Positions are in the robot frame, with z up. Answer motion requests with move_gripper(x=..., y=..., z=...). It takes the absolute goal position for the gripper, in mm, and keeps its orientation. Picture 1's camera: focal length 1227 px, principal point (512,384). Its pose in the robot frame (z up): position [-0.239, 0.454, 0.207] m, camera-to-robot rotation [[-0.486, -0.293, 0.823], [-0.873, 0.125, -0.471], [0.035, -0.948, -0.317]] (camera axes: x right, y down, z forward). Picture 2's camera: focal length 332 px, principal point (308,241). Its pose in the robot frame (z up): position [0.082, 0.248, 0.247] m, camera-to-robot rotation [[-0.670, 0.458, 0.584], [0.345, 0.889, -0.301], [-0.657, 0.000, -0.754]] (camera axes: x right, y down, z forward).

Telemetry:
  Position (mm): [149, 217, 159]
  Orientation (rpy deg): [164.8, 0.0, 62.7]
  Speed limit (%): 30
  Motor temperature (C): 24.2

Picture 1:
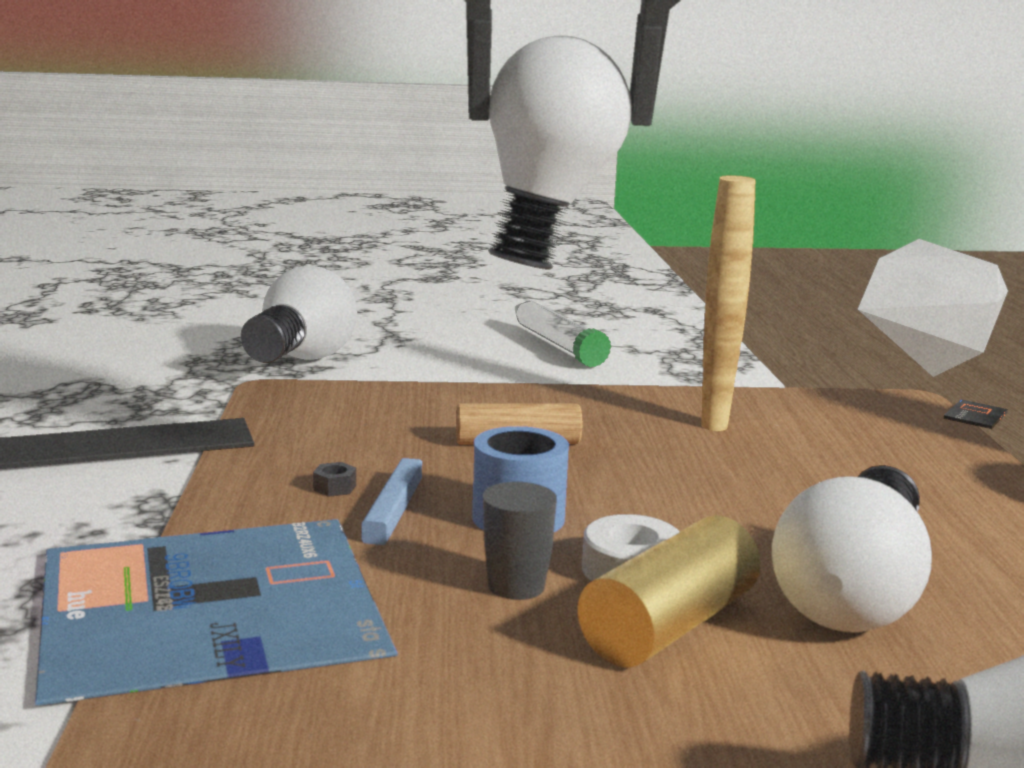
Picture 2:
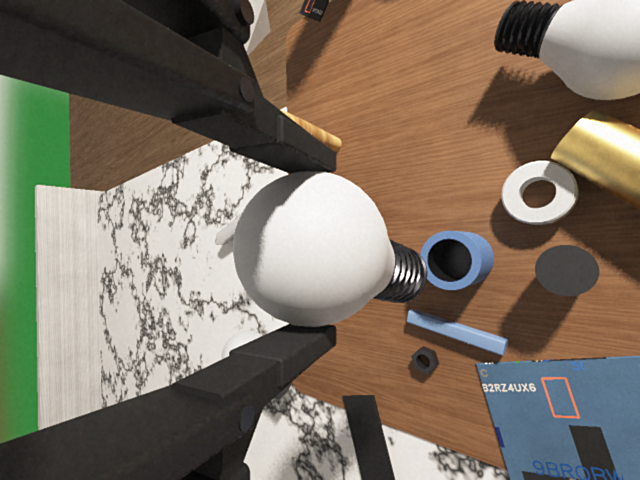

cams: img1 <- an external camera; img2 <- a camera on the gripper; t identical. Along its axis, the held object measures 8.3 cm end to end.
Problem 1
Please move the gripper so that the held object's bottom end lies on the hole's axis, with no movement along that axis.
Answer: move_gripper(x=151, y=212, z=159)
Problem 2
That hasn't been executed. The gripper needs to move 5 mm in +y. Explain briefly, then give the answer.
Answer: Now at [149, 217, 159]
Move by [0, 5, 0]
x: 149 + 0 = 149
y: 217 + 5 = 222
z: 159 + 0 = 159
Answer: move_gripper(x=149, y=222, z=159)
